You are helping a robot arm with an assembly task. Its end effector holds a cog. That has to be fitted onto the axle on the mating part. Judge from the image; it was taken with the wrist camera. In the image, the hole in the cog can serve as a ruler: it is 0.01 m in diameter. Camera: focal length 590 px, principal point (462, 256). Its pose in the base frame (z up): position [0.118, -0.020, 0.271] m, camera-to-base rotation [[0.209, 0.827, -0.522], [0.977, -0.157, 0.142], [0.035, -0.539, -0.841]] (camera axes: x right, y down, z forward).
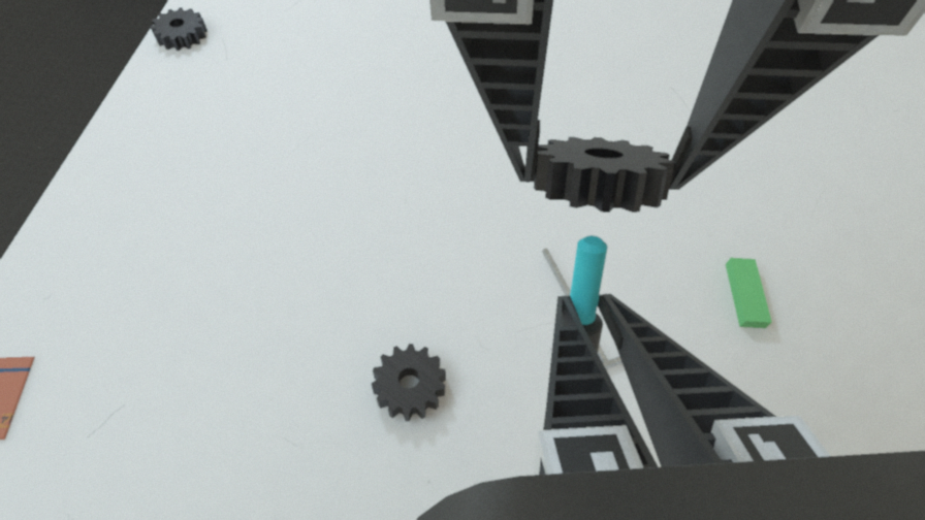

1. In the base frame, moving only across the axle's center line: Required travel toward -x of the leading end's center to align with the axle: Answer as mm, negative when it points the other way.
-3.5

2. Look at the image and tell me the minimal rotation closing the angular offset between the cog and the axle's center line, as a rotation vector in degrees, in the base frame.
[3, 9, 1]

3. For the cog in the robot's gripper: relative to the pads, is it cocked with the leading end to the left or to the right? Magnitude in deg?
left, 1°

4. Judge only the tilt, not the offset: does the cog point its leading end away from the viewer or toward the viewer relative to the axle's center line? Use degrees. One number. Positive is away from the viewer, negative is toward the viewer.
-9

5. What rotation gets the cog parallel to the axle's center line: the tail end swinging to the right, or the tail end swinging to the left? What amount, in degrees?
right, 1°

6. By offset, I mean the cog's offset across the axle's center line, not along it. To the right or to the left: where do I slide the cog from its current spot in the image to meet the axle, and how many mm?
To the right, 0.7 mm

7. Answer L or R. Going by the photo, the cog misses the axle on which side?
L

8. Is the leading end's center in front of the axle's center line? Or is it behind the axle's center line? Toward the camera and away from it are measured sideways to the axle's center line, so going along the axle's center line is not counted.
behind
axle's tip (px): (593, 240)
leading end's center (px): (598, 189)
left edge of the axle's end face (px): (583, 239)
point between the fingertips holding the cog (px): (598, 179)
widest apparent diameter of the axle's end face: 19 px
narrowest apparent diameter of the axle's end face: 10 px
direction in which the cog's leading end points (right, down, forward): [-0.04, 0.90, 0.43]
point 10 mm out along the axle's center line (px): (598, 208)
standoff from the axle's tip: 13.5 mm
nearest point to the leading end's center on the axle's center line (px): (600, 196)
